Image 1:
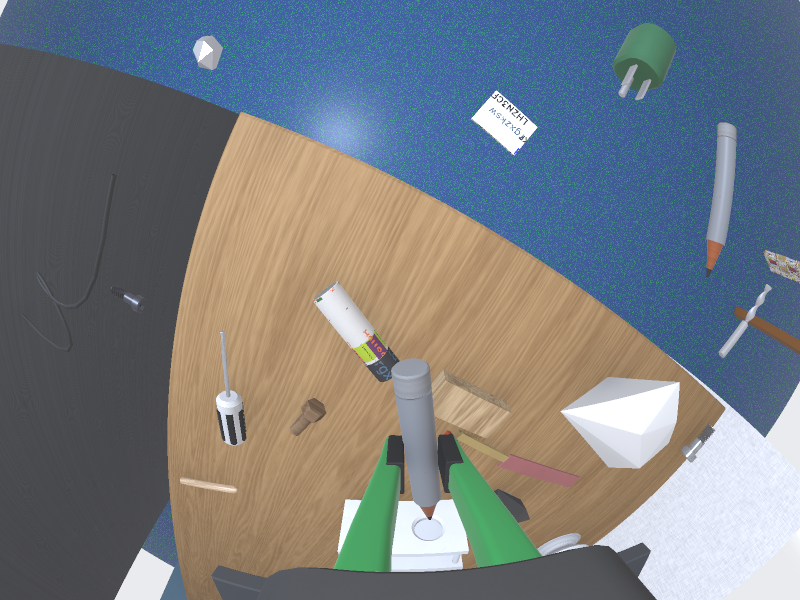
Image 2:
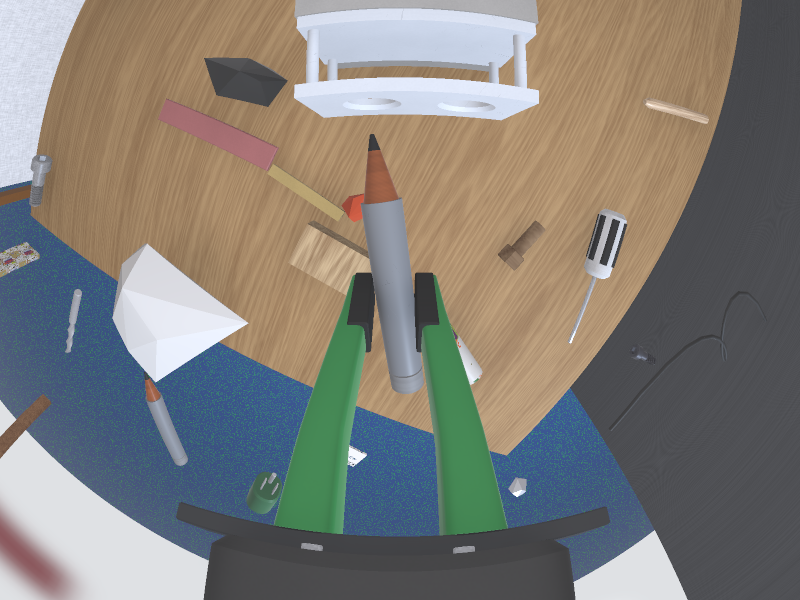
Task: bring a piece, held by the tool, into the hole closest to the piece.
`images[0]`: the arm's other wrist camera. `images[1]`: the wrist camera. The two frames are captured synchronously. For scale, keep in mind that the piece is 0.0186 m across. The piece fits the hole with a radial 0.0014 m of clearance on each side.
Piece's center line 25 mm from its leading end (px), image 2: [379, 189]
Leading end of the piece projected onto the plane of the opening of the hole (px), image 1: [428, 528]
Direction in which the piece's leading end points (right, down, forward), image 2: [-0.12, -0.91, -0.40]
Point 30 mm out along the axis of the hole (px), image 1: [431, 506]
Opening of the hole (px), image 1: [428, 527]
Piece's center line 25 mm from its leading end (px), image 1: [427, 500]
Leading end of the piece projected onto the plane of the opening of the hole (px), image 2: [371, 104]
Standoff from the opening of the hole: 13.8 mm
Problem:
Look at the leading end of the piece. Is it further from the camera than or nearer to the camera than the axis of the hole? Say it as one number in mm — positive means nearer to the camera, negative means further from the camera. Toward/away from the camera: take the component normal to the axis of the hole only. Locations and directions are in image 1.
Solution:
0.7
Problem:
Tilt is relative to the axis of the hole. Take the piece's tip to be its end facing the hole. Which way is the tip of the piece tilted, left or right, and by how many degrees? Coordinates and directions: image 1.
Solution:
Right, 7.3 degrees
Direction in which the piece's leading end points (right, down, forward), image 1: [0.12, 0.94, 0.31]
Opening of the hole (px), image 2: [372, 104]
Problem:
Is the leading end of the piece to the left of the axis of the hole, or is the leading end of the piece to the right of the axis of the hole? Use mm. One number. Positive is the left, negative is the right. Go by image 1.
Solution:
-0.1
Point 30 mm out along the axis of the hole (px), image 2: [372, 170]
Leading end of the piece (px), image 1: [429, 519]
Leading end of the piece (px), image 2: [371, 134]
